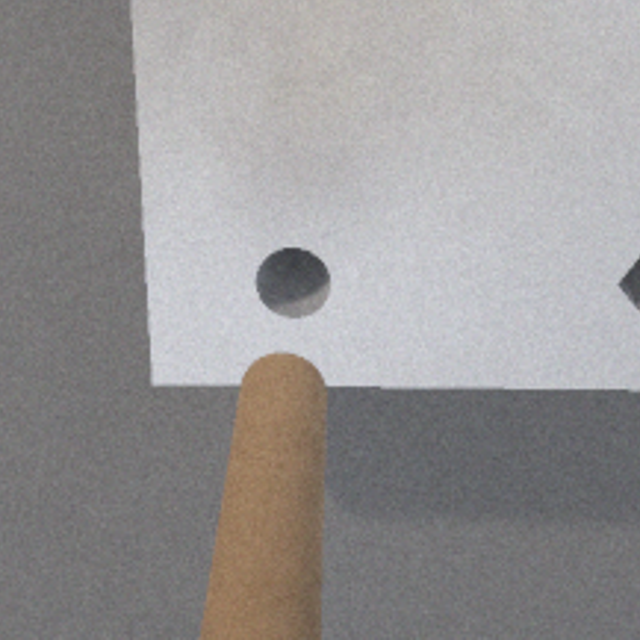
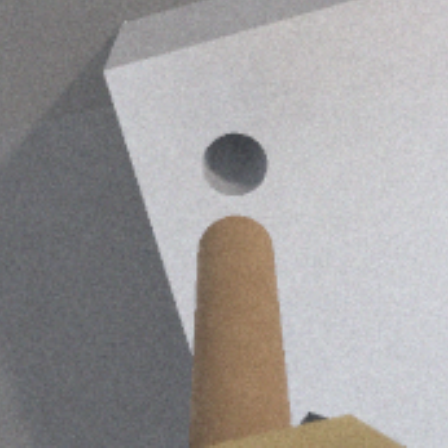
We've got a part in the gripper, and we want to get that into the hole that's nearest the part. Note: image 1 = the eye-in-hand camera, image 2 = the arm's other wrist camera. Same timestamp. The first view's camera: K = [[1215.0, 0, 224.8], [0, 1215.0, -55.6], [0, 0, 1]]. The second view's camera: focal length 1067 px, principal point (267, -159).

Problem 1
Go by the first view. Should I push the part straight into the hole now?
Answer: Yes. It's lined up and straight, so push it straight in.
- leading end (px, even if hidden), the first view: (283, 389)
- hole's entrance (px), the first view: (293, 283)
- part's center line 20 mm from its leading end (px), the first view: (263, 601)
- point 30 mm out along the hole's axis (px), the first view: (270, 535)
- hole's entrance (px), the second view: (234, 164)
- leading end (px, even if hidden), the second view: (235, 248)
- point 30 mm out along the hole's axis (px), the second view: (234, 363)
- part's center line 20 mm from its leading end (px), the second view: (240, 419)
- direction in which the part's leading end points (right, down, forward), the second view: [-0.04, -0.10, 0.99]
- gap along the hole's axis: 15 mm
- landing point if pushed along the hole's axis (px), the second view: (235, 164)
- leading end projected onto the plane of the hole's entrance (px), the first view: (293, 282)
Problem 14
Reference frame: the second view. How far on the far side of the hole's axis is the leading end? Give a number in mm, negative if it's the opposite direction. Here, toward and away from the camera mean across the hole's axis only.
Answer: 0
